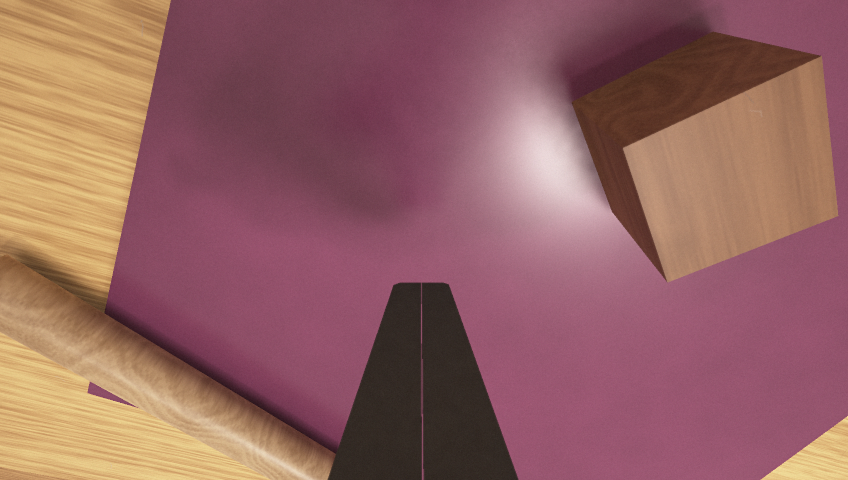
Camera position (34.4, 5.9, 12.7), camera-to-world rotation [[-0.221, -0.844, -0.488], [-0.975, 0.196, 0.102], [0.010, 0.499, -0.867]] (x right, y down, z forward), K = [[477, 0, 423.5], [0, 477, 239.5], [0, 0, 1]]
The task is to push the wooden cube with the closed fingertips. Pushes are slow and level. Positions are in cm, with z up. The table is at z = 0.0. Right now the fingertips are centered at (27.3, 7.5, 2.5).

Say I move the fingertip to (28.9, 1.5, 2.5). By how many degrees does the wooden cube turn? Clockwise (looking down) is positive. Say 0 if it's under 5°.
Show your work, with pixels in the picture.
The push goes from (421, 288) to (656, 184).
In the picture, it goes mostly right.
The center of mass is at (690, 153). Projected to the push's height, it's at (706, 163).
The push's line passes through the center of mass.
Pushing right, through the center of mass, slides it with almost no turn.
Answer: 0

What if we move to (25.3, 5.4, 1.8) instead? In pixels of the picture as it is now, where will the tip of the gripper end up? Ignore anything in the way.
(506, 314)

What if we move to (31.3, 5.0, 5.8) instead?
(522, 174)
